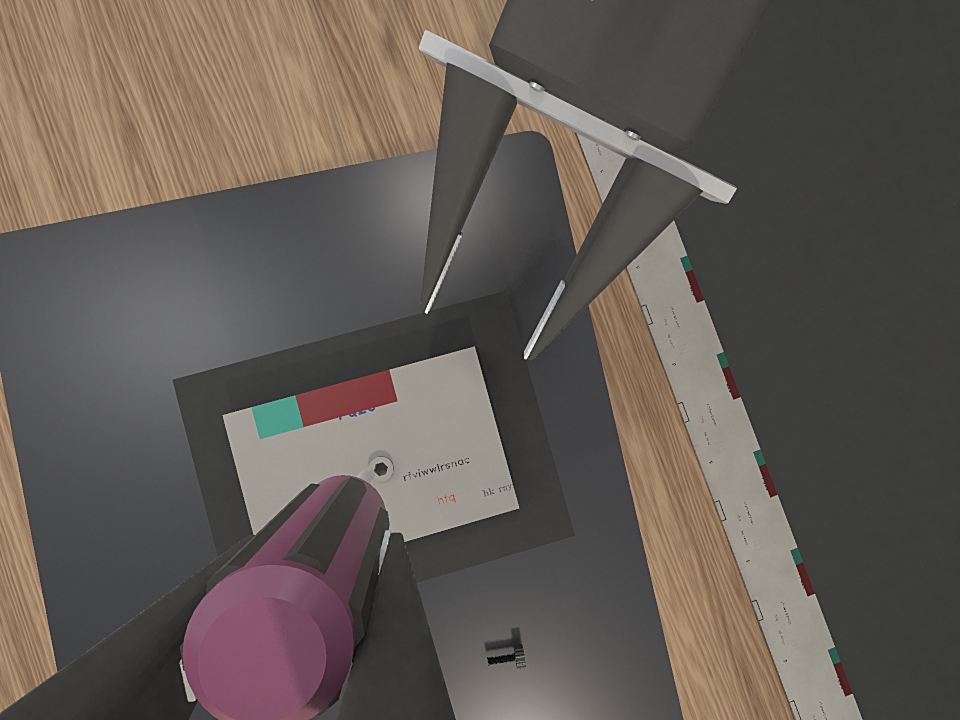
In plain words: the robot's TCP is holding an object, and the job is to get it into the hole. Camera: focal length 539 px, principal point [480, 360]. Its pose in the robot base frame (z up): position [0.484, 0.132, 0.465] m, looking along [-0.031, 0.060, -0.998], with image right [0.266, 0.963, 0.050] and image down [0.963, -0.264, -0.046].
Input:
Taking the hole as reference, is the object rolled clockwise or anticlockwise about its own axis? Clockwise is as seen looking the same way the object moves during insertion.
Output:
clockwise
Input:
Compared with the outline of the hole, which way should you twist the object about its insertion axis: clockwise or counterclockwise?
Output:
Twist it counterclockwise.
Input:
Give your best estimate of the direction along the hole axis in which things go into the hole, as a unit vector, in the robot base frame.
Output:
[0.00, 0.00, -1.00]
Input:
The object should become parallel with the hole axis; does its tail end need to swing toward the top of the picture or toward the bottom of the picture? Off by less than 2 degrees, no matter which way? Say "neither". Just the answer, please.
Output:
neither
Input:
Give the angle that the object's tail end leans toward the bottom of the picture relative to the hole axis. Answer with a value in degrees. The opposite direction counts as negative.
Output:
1
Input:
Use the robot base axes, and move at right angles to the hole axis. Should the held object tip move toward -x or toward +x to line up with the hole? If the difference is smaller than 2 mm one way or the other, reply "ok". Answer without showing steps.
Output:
+x
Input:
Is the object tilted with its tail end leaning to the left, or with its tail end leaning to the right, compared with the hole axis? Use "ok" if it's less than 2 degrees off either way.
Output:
right
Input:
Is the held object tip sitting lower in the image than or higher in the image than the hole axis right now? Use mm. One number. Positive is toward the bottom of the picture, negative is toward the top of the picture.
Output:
-2.9
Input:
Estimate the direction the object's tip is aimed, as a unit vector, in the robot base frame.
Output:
[-0.03, -0.05, -1.00]
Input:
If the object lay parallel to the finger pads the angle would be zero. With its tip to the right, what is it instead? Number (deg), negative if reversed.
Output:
-5
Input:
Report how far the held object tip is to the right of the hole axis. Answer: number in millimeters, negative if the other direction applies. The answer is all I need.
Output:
-0.7
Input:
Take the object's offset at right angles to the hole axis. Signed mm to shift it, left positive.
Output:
-0.7 mm
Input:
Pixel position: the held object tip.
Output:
[368, 473]
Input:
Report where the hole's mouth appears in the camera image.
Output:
[380, 469]
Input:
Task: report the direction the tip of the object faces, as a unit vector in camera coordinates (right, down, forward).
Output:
[-0.10, 0.03, 0.99]
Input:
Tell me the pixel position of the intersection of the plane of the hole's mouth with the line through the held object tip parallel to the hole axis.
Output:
[379, 462]
